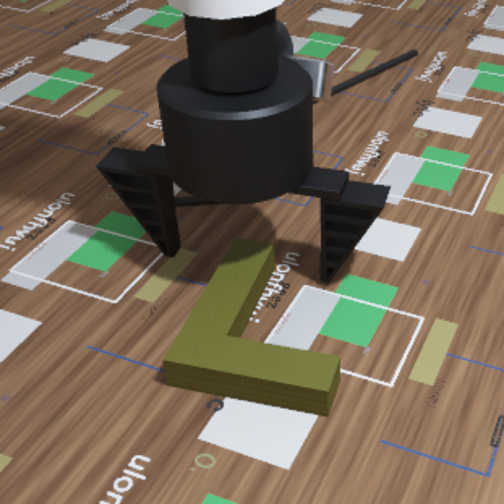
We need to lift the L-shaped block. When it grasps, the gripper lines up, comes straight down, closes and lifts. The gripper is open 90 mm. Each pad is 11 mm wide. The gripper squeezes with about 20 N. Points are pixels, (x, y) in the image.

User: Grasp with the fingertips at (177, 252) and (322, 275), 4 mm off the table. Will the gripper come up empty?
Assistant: No.
